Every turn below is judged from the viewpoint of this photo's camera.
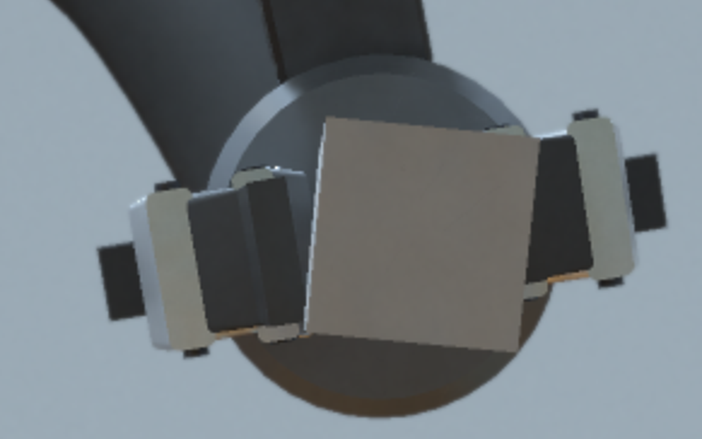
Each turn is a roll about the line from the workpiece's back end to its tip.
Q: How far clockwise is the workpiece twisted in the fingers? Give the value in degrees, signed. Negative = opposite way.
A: +15
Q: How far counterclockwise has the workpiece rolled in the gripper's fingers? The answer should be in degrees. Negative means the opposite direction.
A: -15
